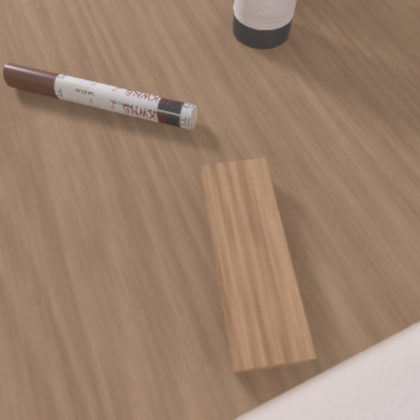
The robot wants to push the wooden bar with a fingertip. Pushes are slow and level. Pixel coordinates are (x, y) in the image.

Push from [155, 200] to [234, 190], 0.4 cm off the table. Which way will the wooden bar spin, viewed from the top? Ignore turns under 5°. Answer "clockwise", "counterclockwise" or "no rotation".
clockwise

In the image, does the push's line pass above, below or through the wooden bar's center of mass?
Above it

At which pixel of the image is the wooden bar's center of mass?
[250, 256]

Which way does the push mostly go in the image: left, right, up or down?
right
